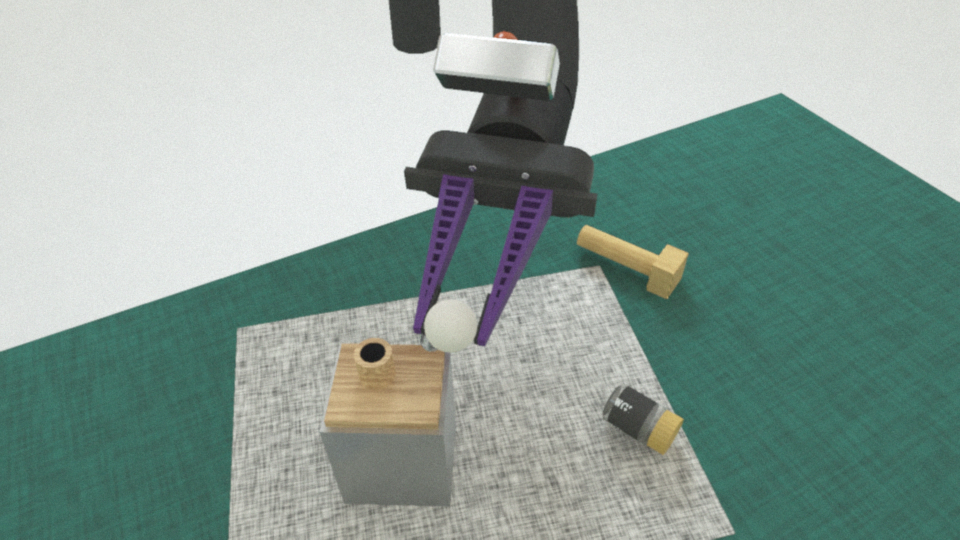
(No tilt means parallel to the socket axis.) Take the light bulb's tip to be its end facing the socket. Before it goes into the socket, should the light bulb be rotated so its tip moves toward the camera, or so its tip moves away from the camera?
It should be rotated so its tip moves toward the camera.
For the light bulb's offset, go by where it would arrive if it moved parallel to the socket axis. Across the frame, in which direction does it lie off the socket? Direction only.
right
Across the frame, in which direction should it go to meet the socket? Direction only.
left
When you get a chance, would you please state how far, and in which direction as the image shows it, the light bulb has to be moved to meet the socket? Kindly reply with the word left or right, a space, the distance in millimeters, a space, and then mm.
left 33.2 mm
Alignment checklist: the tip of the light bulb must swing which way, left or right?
right
